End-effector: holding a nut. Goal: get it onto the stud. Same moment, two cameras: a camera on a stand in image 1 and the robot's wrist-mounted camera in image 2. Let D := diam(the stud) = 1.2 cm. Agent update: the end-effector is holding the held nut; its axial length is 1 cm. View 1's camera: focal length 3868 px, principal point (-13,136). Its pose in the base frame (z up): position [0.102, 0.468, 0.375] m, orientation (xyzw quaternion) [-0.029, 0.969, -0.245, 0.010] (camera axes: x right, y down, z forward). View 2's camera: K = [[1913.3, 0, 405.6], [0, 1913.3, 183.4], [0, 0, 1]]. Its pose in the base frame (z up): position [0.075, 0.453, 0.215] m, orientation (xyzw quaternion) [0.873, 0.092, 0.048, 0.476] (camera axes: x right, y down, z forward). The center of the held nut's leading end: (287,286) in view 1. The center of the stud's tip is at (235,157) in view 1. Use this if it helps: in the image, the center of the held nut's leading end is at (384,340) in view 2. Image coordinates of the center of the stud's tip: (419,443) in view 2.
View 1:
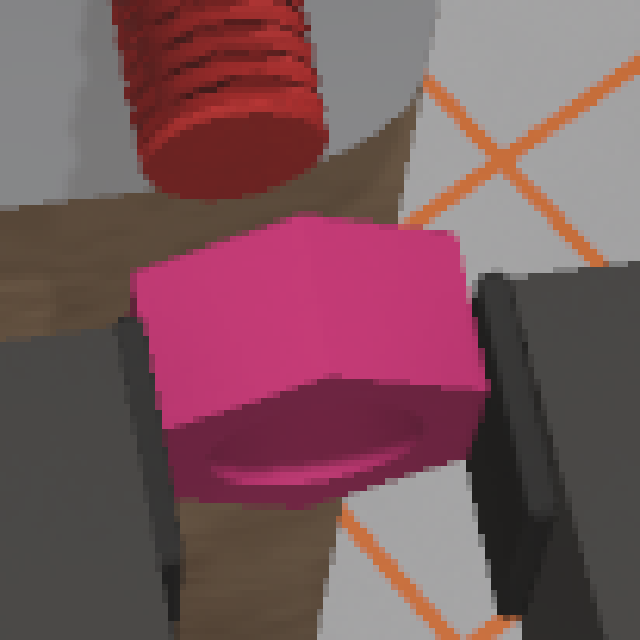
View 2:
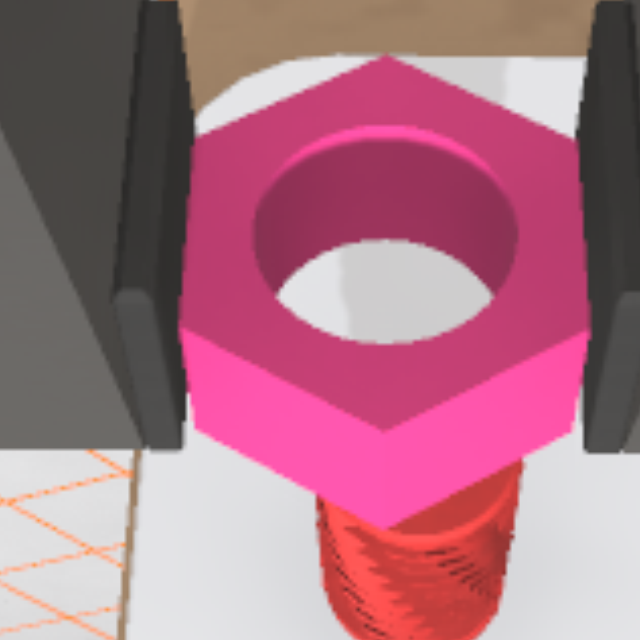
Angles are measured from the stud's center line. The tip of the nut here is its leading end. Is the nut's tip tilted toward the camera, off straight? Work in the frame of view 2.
Yes.
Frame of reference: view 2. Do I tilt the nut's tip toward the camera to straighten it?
No.
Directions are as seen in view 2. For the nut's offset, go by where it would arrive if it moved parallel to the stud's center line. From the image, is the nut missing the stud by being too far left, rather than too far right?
Yes
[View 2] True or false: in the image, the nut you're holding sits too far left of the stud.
True
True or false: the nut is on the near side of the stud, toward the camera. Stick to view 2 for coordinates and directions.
False
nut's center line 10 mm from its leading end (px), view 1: (315,442)
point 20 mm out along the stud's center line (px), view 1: (291,460)
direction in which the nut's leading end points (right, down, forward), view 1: [-0.13, -0.90, 0.42]
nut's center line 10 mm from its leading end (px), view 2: (385,232)
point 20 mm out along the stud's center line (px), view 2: (426,260)
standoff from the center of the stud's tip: 7.9 mm
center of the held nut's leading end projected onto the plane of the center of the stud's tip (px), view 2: (384,406)
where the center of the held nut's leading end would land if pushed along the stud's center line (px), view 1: (265,171)
